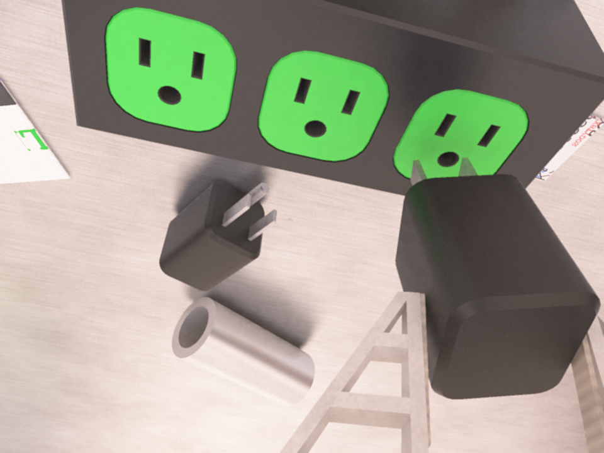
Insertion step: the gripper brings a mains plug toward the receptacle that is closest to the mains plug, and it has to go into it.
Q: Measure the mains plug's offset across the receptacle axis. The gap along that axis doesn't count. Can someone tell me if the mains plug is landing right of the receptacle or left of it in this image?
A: It's landing left of it.

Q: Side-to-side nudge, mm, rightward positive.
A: 8 mm

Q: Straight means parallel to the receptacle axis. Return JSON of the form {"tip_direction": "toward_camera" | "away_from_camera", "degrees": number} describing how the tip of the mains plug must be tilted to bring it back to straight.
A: {"tip_direction": "toward_camera", "degrees": 8}

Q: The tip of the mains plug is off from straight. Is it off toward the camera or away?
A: away

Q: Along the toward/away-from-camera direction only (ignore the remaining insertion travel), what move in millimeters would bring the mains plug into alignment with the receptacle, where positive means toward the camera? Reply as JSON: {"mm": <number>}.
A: {"mm": 2}

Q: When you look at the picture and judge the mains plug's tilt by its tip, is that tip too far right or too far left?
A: The tip is too far left.

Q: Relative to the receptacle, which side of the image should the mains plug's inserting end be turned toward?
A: Right

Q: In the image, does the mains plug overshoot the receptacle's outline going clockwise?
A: No.
